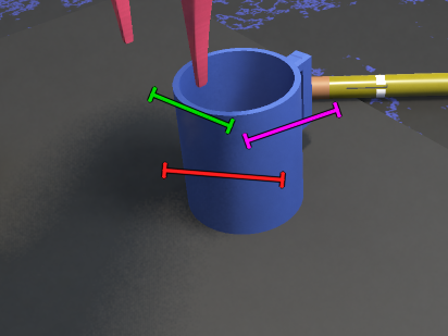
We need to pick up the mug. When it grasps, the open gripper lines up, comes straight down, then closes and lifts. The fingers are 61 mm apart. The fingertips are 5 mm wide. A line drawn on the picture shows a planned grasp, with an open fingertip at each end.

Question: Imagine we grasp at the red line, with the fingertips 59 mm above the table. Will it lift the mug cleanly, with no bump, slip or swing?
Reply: No
